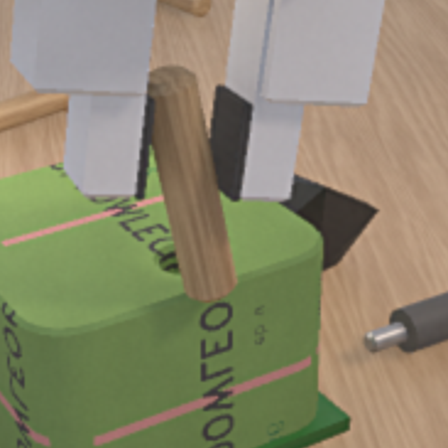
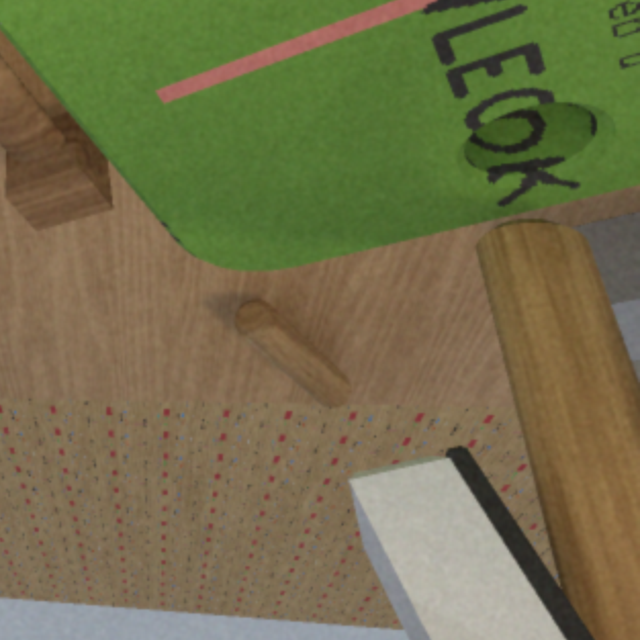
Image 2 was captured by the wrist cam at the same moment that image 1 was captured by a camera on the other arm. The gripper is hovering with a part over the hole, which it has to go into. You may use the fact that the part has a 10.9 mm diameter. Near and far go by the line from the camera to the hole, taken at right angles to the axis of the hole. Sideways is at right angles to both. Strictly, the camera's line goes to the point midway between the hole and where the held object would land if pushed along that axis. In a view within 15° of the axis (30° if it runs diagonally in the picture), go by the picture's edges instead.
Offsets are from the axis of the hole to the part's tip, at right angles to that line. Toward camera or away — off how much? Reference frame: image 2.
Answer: 15.6 mm away from the camera.

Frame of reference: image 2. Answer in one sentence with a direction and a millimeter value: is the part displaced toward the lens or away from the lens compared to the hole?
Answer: It is displaced 15.6 mm away from the lens.

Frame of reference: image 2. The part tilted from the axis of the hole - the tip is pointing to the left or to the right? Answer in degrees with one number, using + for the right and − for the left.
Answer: 9

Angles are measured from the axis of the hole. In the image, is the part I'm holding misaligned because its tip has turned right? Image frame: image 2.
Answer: Yes
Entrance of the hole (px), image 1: (187, 257)
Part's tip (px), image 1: (212, 291)
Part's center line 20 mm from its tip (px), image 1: (194, 207)
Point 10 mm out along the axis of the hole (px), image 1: (186, 216)
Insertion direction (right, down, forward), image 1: [0.04, 0.86, 0.51]
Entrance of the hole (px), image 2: (533, 147)
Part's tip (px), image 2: (526, 235)
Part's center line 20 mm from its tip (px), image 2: (575, 395)
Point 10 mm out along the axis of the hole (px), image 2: (580, 222)
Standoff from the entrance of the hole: 0.8 mm
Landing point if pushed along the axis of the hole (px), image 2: (523, 229)
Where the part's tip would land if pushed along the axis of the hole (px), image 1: (212, 294)
